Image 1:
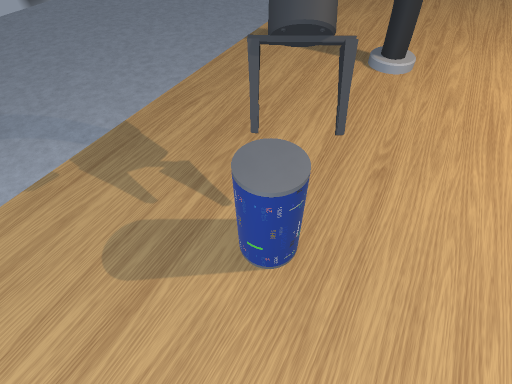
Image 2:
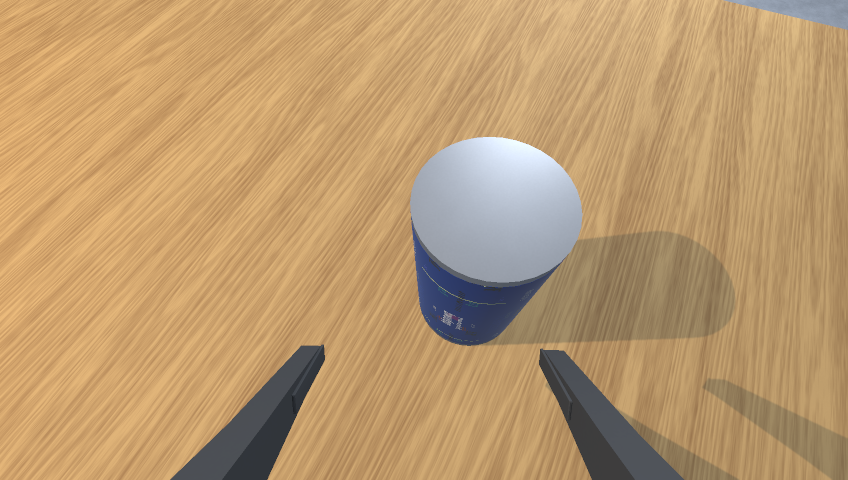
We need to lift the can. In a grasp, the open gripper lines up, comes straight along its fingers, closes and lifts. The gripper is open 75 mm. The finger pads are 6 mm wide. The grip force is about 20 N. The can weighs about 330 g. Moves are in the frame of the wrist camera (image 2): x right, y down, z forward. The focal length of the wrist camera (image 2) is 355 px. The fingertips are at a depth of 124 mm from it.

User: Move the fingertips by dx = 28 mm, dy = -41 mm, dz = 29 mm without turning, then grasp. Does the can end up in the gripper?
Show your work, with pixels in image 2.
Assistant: Open fingertips: (407, 236) and (582, 238)
Their height above the table: 102 mm
Way in: clear.
The fingers overlap it by 29 mm from their tips.
Width at the pads: 65 mm
Once gripped, the pads press on it about 5° from head-on.
Weight: about 330 g
Center of mass: (476, 263)
The pads can hold that.
Answer: Yes.

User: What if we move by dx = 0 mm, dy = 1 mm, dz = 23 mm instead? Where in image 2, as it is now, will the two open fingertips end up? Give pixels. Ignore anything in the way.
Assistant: (340, 336) and (521, 339)

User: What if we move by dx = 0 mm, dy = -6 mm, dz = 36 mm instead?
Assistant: (346, 314) and (513, 317)

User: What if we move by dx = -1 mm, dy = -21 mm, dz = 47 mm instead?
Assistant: (349, 278) and (505, 280)

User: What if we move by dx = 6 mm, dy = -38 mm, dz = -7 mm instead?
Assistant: (336, 244) and (564, 246)

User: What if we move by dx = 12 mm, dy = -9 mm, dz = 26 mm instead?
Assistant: (371, 310) and (548, 313)

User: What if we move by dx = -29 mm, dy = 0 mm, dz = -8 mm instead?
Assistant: (230, 359) and (457, 363)

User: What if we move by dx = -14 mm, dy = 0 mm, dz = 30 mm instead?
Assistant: (313, 330) and (485, 333)

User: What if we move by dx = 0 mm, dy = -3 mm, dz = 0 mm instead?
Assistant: (324, 344) and (539, 348)
